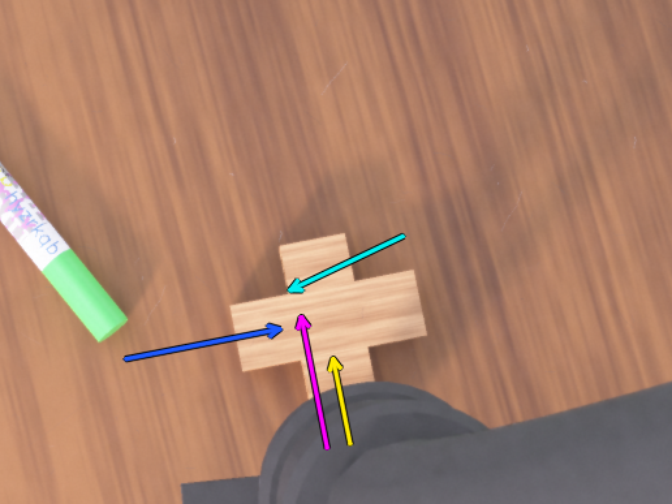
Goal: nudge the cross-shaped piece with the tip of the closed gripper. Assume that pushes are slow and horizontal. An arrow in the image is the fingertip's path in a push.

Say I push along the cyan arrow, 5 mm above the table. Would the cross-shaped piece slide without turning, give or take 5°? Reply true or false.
false

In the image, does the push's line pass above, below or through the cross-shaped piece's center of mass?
Above it

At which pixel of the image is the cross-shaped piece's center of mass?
[327, 321]

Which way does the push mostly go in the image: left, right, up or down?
left

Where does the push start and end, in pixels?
From [403, 236] to [290, 289]
